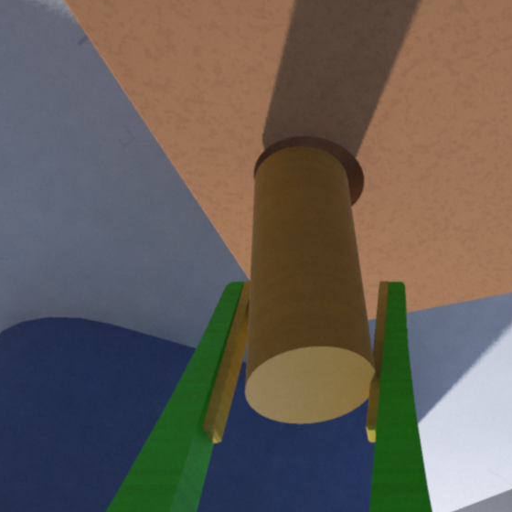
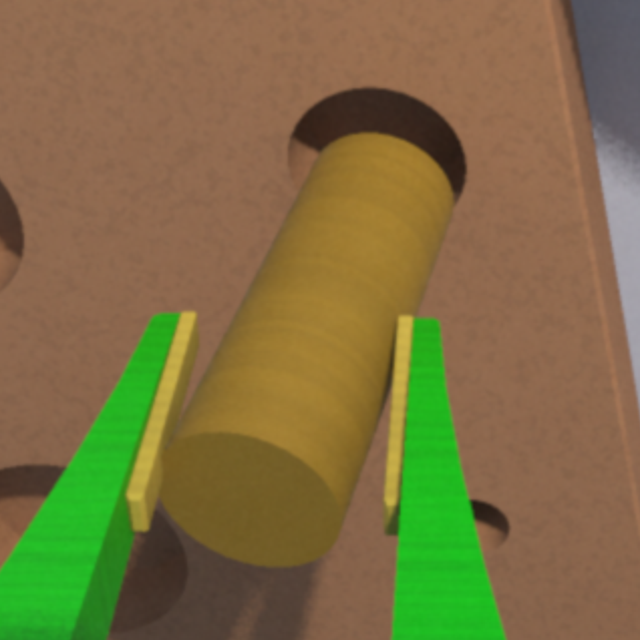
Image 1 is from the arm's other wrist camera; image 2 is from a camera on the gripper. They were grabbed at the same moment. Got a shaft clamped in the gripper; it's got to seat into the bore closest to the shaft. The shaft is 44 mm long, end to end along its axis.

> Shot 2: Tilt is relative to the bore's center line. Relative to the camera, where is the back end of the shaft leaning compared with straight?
Away from the camera
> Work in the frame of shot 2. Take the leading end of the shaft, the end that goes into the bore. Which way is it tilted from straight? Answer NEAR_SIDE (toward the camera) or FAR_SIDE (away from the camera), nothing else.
NEAR_SIDE
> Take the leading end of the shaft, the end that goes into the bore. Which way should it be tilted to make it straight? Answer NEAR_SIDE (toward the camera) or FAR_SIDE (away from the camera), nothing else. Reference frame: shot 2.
FAR_SIDE
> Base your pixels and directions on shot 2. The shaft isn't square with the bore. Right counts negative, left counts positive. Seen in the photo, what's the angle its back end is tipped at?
7°
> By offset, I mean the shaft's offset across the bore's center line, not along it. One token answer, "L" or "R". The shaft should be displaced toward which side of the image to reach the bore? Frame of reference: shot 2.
L
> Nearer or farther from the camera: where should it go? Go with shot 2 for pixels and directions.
nearer
